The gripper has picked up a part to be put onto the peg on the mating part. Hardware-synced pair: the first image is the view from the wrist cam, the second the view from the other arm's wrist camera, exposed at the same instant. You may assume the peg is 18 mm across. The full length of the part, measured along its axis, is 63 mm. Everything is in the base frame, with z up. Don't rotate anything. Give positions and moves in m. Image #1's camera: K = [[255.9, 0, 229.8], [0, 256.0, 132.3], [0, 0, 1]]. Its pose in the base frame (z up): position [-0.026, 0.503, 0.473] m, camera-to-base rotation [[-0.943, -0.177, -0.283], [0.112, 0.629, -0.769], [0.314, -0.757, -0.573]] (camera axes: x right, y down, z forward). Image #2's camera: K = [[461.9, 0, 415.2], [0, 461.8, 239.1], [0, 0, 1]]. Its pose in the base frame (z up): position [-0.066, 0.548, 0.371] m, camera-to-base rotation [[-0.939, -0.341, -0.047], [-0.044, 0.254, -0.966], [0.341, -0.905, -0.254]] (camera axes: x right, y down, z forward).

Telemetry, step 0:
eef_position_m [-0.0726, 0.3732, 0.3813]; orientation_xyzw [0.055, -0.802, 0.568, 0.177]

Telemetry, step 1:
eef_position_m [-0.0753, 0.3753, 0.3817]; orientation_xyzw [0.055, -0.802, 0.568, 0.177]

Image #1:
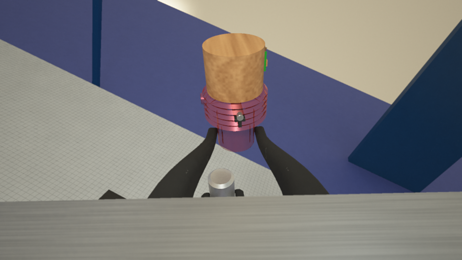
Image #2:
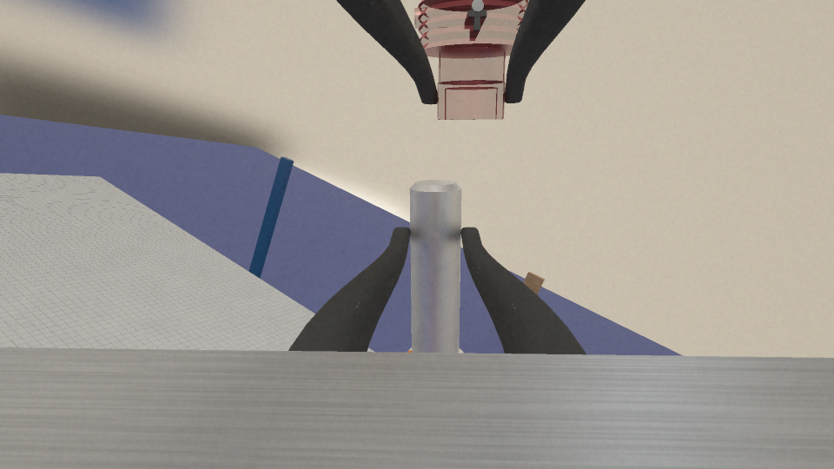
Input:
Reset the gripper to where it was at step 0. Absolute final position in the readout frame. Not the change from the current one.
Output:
[-0.0726, 0.3732, 0.3813]

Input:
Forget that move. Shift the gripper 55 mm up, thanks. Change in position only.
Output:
[0.0000, 0.0000, 0.0550]
